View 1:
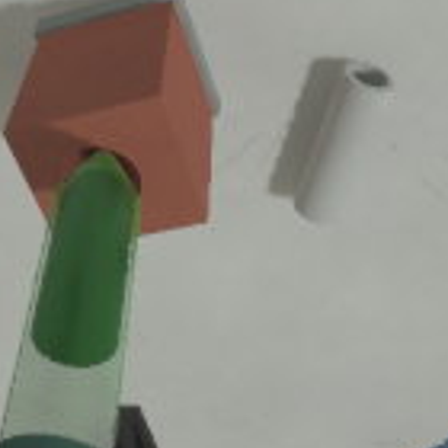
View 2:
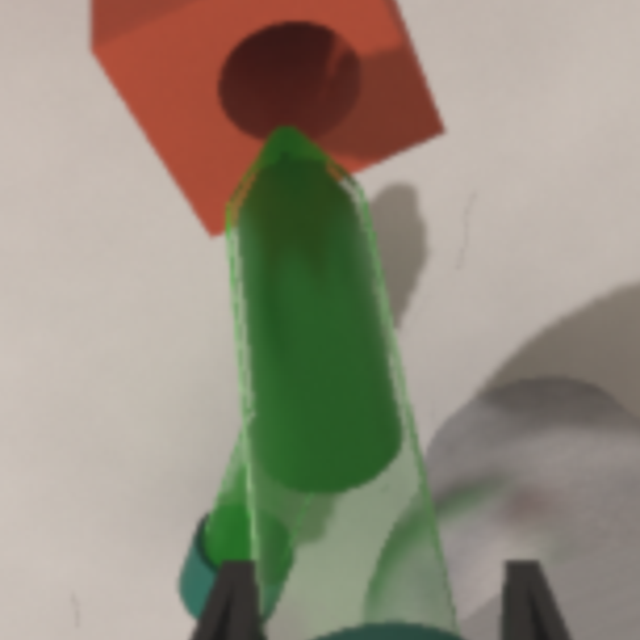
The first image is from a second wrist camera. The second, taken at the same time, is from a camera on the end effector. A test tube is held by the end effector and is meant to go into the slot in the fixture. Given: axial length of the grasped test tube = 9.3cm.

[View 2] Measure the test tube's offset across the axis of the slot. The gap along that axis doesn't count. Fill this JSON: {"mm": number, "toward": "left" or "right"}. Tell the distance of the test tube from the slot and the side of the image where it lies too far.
{"mm": 2.2, "toward": "left"}

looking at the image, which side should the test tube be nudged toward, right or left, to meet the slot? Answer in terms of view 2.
right

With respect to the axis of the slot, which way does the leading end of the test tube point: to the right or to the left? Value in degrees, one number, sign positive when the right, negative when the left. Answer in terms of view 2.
2

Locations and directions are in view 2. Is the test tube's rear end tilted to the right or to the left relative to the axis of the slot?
Left

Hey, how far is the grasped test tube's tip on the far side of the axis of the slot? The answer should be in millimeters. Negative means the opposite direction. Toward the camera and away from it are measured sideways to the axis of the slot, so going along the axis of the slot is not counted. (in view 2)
7.3

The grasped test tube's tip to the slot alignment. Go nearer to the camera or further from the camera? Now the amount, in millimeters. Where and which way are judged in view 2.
7.3 mm nearer

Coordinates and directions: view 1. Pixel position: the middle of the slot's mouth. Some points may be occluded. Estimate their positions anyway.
[98, 183]

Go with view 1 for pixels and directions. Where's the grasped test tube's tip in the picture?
[103, 158]

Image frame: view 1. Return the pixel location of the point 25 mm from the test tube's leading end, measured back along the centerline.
[91, 236]

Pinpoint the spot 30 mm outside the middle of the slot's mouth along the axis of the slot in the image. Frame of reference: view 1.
[77, 279]

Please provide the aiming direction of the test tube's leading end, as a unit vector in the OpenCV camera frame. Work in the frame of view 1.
[0.15, -0.50, 0.85]

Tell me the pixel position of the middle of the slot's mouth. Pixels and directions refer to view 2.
[290, 84]

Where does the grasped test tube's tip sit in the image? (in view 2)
[285, 139]

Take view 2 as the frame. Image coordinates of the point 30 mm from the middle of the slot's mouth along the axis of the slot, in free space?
[324, 231]

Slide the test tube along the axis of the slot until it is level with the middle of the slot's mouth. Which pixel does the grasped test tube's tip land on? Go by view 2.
[284, 133]

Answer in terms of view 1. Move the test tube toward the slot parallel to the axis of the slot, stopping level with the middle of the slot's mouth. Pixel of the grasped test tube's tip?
[104, 155]
